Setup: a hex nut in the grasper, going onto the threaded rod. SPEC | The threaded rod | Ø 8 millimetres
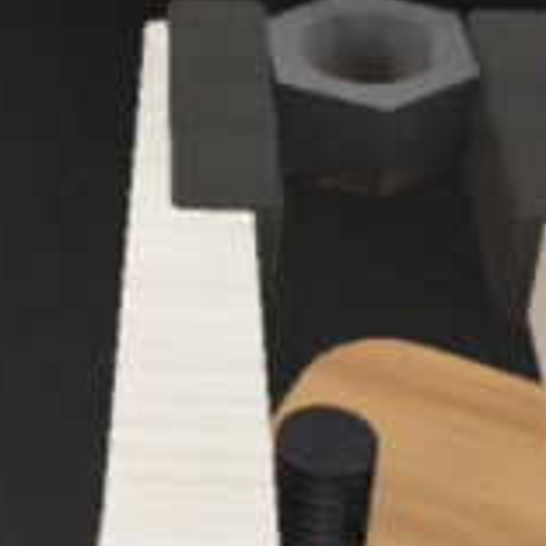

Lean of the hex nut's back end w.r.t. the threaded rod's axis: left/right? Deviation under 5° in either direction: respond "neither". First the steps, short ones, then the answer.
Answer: Lower end at (363,133)
10 mm back along its center line: (372,4)
If it were straight, that would be at (377,4)
The difference has a component of 5.7 px left
At about 15.85 px/mm, that's 5.7 / 15.85 = 0.4 mm
Its back end leans asin(0.4 / 10) = 2° that way, so its lower end points right
Answer: neither
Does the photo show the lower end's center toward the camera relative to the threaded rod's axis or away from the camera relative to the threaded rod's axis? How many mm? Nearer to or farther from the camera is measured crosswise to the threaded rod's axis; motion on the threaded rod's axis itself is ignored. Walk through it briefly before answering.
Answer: Lower end at (363,133), threaded rod at (327,437)
Gap along the axis ≈ 28.2 mm
Pushed straight on, it lands at (327,448)
Its miss has a component of 10.7 px toward the camera
Scale that way ≈ 9.24 px/mm
Offset = 10.7 / 9.24 = 1.2 mm
Answer: Toward, 1.2 mm
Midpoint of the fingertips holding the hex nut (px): (359,57)
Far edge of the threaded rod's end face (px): (330,403)
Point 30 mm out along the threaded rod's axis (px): (364,100)
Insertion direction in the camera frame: [-0.02, 0.84, 0.54]
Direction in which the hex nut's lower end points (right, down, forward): [0.02, 0.84, 0.54]
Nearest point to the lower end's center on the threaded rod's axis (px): (362,123)
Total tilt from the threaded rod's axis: 2°
